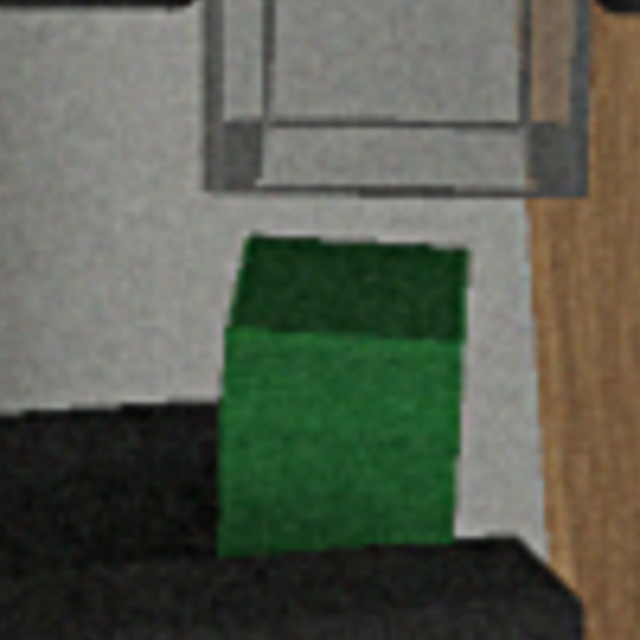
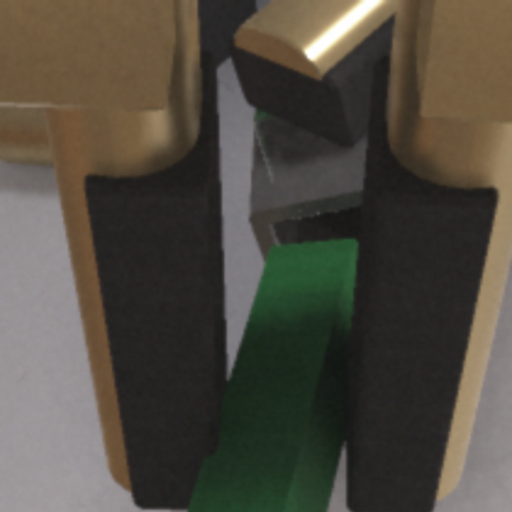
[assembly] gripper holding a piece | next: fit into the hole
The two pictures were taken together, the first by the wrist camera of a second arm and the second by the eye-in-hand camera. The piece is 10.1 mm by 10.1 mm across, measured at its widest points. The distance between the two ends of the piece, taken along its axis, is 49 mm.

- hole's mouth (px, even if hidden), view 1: (395,156)
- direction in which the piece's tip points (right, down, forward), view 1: [0.04, -0.91, -0.40]
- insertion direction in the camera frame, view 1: [0.01, -0.98, -0.22]
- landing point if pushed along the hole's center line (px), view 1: (352,156)
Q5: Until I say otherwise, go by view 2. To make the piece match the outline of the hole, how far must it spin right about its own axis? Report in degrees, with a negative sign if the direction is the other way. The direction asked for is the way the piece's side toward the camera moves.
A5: 2
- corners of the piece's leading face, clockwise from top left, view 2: (271,244), (356,236), (377,303), (296,309)
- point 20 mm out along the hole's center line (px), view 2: (328,378)
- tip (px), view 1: (351,286)
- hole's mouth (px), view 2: (328,251)
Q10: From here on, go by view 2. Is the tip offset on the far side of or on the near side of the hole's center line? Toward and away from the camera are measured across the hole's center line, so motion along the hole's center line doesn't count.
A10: near side
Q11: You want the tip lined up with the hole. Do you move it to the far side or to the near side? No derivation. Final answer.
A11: far side
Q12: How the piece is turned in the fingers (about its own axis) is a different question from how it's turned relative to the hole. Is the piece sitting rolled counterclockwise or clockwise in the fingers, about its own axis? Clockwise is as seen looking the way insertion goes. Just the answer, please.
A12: counterclockwise
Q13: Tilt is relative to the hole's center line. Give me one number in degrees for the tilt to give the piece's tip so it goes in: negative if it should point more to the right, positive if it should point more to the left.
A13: +11°
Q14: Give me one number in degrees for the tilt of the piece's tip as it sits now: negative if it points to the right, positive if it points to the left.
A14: -11°
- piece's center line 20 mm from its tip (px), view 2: (288,406)
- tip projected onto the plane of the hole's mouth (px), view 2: (325,240)
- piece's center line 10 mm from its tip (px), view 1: (343,490)
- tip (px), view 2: (325,274)
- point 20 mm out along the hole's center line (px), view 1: (390,600)
